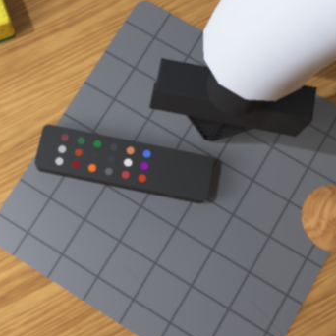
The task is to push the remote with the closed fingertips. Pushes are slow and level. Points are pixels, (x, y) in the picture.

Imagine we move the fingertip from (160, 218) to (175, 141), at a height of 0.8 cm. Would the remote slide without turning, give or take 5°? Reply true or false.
false

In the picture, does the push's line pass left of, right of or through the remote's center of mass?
Right of it

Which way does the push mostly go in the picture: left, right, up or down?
up
